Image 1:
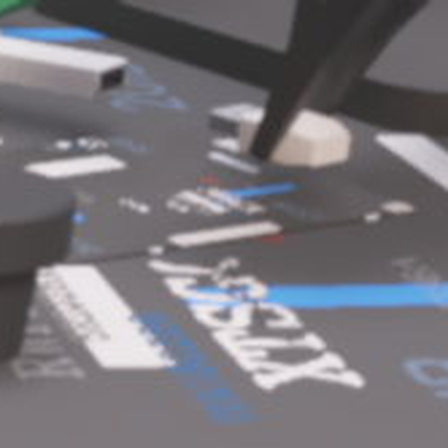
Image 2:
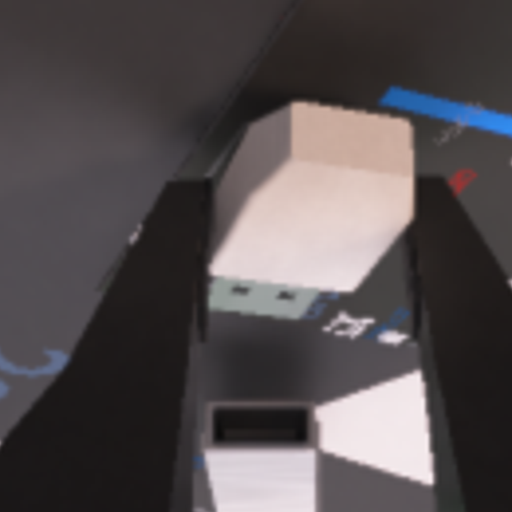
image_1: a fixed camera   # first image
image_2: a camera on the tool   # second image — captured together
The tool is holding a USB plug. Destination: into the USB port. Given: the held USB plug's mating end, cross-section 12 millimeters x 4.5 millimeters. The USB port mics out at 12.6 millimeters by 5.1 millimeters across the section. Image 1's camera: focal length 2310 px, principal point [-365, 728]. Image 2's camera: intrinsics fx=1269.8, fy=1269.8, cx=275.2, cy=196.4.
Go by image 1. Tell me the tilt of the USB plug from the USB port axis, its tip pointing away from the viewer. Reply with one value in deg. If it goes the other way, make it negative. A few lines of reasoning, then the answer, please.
If it were straight, the USB plug would be seen about 65° from end-on
It's seen about 48° from end-on
Its tail end leans 65 - 48 = 17° toward the viewer, so its tip points away from the viewer
So: 17
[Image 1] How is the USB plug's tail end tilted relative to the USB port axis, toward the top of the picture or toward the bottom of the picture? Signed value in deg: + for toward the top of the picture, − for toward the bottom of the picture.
-5
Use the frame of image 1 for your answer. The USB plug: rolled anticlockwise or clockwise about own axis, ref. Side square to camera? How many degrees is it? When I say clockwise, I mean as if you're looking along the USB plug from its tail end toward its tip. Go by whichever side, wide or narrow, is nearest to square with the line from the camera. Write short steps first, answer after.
Across its tip, its midline runs from [224, 125] to [227, 107]
Square to the camera, that would run from [222, 125] to [229, 107]
So it's rolled about 19° anticlockwise
So: Anticlockwise, 19°
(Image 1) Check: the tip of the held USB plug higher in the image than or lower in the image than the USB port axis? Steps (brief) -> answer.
Tip at [226, 116], USB port at [111, 79]
Gap along the axis ≈ 32.4 mm
Pushed straight in, it lands at [110, 94]
Its miss has a component of 15.3 px toward the bottom of the picture
Scale that way ≈ 4.11 px/mm
Offset = 15.3 / 4.11 = 3.7 mm
So: Lower
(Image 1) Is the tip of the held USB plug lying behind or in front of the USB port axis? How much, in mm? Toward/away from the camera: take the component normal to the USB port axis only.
Behind, 1.2 mm
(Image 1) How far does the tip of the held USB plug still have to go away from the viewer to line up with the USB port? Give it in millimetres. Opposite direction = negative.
-1.2
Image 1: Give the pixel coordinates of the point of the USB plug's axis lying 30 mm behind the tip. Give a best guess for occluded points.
[316, 145]
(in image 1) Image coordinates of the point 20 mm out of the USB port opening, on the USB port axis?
[182, 92]
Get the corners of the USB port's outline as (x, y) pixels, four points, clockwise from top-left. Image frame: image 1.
[100, 73], [125, 65], [123, 85], [98, 94]
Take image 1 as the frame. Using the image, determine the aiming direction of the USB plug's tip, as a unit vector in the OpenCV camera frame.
[-0.53, -0.42, 0.74]
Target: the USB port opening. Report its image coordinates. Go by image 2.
[259, 425]
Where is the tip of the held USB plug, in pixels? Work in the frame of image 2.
[249, 296]
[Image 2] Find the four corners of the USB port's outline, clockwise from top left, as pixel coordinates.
[213, 407], [306, 407], [307, 443], [212, 444]
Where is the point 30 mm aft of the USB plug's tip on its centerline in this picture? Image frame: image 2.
[336, 164]
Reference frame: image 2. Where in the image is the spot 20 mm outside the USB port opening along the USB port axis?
[254, 369]
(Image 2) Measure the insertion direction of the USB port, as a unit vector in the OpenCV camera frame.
[0.02, 0.50, 0.87]
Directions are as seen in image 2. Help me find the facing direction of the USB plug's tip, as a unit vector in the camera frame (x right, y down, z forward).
[-0.29, 0.48, 0.83]
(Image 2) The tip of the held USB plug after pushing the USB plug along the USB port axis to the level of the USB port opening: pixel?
[258, 398]
